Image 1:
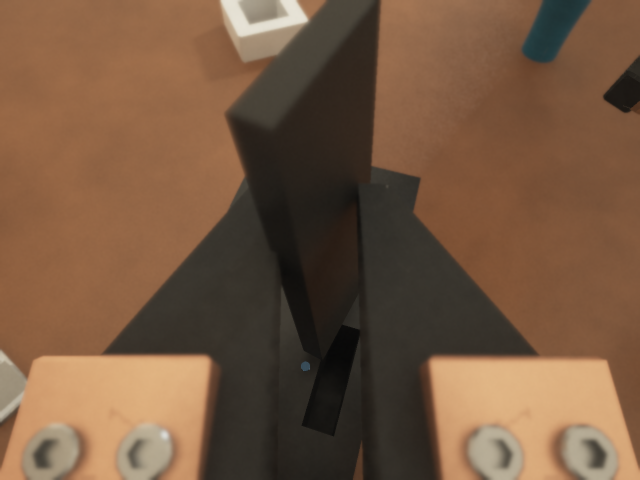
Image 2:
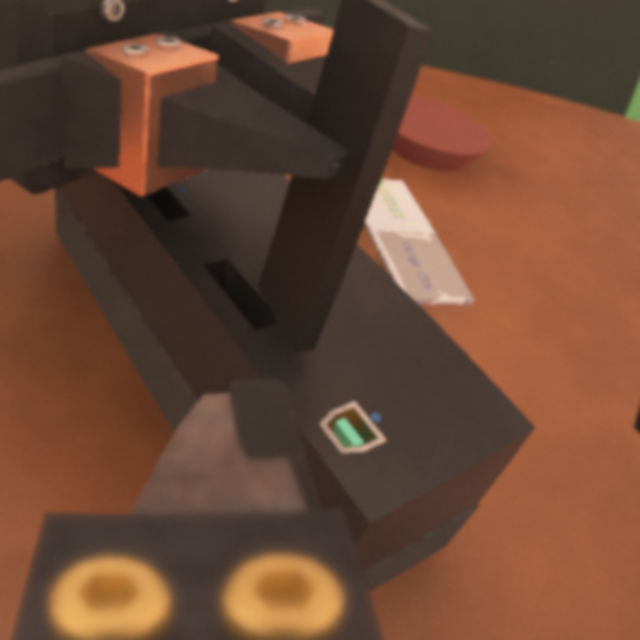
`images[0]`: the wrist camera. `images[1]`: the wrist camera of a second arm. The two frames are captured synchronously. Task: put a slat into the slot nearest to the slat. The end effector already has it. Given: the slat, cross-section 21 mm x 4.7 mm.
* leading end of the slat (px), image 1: x=335, y=315
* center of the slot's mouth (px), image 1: x=333, y=375
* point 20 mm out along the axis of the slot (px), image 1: x=338, y=349
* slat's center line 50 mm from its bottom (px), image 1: x=321, y=170
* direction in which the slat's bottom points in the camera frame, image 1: [0.07, 0.52, 0.85]
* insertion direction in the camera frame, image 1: [-0.02, 0.50, 0.87]
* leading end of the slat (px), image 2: x=284, y=317
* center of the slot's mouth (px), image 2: x=240, y=292
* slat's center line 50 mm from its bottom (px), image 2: x=358, y=99
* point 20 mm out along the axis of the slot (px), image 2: x=255, y=218
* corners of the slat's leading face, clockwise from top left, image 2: x=257, y=286, x=276, y=285, x=313, y=351, x=293, y=352
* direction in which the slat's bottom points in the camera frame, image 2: [-0.16, 0.76, 0.63]
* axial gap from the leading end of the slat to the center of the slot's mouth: 2.4 mm
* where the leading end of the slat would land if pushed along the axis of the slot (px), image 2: x=282, y=325
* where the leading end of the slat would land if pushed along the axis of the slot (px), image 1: x=335, y=318

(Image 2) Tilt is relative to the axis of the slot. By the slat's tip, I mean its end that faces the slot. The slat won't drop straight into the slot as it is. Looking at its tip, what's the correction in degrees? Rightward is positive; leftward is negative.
+4°

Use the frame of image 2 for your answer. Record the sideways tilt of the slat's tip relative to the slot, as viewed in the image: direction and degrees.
Left, 4°

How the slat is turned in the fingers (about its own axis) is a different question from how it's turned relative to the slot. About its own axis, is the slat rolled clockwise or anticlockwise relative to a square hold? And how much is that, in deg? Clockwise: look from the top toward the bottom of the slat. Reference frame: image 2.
clockwise, 29°

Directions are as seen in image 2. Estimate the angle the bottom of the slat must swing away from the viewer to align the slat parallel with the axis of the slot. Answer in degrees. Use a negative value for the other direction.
3

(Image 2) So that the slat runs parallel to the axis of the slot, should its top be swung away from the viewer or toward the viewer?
toward

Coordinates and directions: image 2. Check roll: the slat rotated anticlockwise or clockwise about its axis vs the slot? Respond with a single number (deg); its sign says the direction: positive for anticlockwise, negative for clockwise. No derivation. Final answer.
-12

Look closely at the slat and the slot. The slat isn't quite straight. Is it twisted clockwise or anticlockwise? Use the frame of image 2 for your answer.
clockwise

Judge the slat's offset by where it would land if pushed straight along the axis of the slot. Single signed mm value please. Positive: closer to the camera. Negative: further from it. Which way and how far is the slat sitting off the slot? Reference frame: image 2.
7.3

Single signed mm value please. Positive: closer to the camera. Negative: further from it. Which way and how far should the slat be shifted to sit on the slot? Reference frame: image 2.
-7.3
